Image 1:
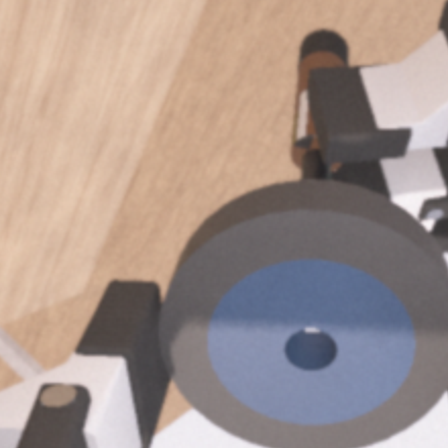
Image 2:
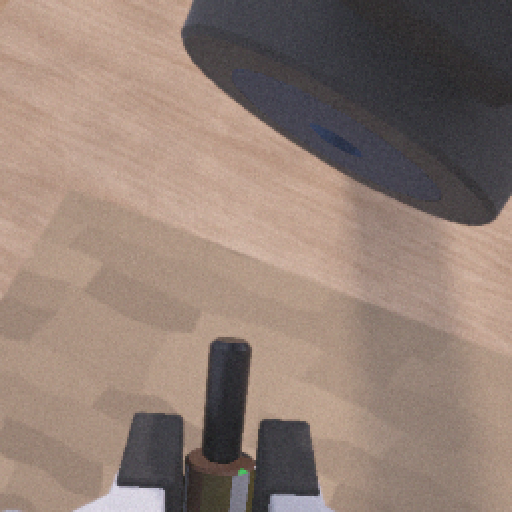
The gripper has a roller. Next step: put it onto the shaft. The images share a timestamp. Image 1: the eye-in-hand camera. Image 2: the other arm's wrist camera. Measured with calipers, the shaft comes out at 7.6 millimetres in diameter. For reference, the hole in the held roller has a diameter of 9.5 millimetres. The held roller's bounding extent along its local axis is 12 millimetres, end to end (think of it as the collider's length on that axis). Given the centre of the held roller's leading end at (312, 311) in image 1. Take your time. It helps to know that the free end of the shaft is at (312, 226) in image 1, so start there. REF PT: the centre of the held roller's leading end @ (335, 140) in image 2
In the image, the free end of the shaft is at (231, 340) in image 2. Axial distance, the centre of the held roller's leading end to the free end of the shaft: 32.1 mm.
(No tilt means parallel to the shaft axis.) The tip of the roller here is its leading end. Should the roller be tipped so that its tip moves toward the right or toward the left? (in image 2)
Its tip should move toward the right.

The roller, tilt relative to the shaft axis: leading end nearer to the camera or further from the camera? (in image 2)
Nearer

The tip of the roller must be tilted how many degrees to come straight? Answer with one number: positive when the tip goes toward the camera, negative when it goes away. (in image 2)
-3°
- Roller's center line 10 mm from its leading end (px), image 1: (311, 342)
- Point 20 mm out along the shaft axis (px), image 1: (307, 296)
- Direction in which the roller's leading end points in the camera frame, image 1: [0.02, -0.63, 0.78]
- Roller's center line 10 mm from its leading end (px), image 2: (371, 73)
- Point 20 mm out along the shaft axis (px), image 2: (243, 216)
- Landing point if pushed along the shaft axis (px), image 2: (306, 347)
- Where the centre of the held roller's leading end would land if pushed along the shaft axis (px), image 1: (320, 187)
